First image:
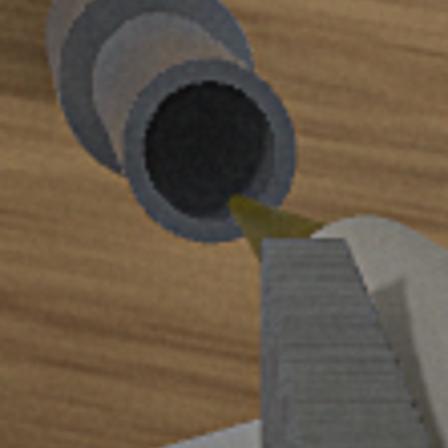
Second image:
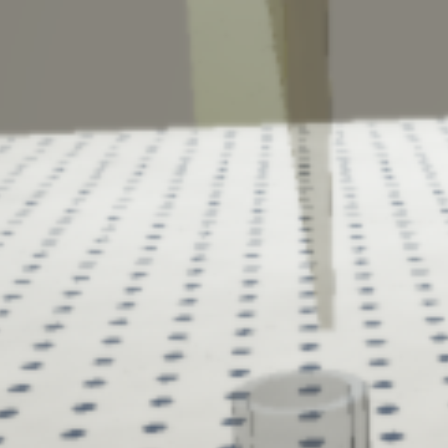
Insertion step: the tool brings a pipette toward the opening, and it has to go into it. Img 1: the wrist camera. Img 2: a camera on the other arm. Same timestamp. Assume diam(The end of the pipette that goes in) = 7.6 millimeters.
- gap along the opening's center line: 6.1 mm
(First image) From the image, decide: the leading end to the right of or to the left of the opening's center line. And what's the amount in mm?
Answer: right, 1.5 mm
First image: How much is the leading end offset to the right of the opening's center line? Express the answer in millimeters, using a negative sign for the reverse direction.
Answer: 1.5
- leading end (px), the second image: [327, 329]
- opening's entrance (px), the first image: [209, 150]
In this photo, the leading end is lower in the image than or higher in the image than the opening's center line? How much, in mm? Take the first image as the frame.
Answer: lower, 3.2 mm
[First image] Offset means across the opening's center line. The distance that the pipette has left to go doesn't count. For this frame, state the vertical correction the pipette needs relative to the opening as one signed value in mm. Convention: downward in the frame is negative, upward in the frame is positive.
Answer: +3.2 mm
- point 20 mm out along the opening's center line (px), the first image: [238, 190]
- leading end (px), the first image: [238, 205]
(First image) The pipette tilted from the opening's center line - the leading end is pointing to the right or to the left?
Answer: left
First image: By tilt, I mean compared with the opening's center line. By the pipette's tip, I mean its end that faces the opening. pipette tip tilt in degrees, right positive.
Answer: -2
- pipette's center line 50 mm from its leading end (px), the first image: [382, 327]
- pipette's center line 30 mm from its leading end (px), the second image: [302, 47]
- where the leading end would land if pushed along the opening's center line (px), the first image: [229, 192]
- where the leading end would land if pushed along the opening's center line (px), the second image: [329, 383]
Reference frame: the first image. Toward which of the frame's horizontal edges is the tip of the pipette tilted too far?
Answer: Toward the bottom edge
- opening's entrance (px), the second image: [300, 390]
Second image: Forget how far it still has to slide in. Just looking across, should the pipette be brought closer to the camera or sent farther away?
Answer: closer
